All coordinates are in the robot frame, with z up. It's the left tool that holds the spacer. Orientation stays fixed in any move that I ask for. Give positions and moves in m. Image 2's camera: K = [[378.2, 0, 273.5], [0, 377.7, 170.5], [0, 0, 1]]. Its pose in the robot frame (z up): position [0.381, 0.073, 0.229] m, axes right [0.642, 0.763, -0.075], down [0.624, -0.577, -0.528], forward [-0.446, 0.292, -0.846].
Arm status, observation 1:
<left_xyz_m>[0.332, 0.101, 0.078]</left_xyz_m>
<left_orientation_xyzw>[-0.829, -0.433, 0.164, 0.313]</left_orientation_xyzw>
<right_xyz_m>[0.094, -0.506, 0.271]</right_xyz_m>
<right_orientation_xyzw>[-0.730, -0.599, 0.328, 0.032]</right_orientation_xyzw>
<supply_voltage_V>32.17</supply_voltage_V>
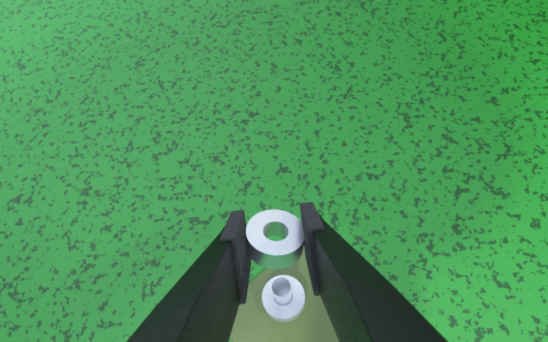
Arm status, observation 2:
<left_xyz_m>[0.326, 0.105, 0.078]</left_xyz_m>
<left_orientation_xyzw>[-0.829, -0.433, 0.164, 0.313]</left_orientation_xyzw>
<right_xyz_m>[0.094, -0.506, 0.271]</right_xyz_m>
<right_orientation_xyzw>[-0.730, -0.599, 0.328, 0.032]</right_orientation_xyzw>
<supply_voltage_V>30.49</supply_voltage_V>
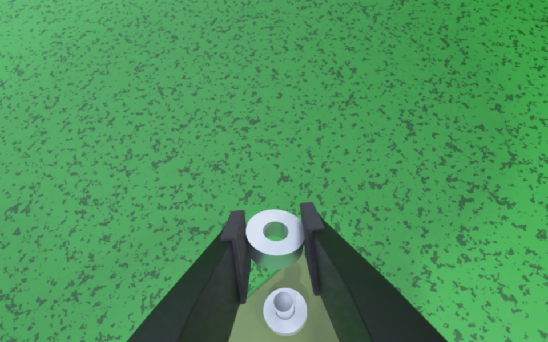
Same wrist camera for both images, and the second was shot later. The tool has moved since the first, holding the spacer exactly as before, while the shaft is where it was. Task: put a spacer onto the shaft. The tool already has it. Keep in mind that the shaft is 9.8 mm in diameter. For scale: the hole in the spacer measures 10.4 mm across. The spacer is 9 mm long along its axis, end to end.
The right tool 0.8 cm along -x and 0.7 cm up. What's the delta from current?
[-0.008, 0.000, 0.007]
